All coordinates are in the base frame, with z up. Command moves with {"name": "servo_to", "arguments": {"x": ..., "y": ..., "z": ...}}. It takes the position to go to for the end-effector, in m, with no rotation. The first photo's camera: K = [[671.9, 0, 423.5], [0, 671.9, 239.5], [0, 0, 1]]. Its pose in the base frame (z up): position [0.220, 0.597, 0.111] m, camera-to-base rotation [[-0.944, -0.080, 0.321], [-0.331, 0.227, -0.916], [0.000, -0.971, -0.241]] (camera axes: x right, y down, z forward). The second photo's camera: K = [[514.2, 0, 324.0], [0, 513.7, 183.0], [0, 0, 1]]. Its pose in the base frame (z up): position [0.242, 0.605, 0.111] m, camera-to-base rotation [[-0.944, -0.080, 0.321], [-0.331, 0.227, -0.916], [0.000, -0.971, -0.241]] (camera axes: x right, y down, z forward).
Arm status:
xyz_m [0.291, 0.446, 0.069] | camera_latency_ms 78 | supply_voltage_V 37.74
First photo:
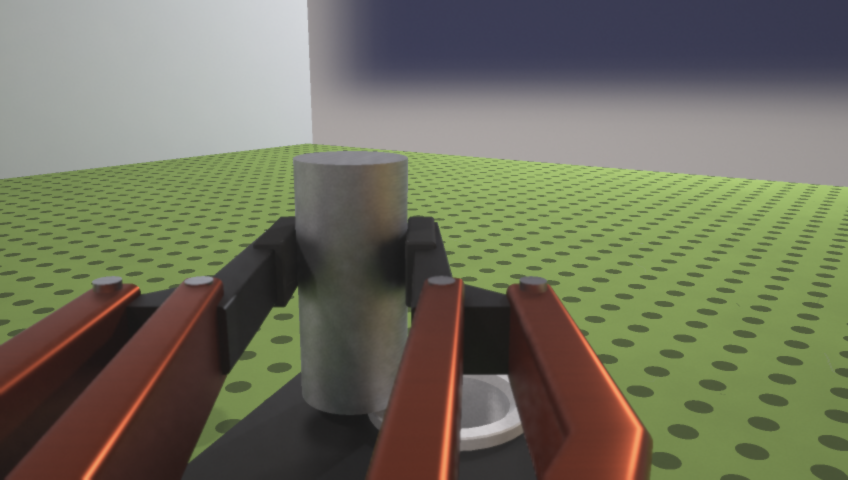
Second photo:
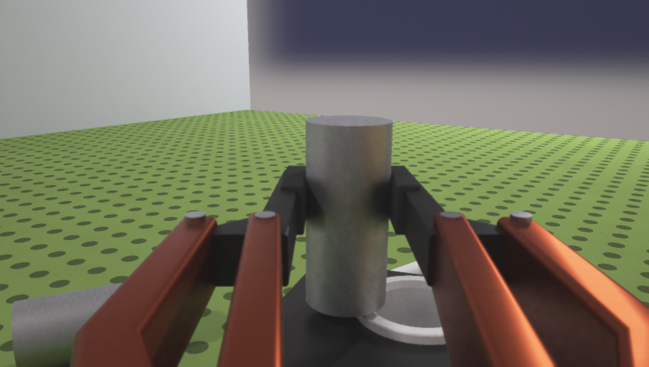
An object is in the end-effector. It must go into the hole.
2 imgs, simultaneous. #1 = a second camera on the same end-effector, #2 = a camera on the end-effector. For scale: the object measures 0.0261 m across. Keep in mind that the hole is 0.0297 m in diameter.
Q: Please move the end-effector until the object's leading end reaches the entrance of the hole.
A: {"name": "servo_to", "arguments": {"x": 0.268, "y": 0.438, "z": 0.067}}
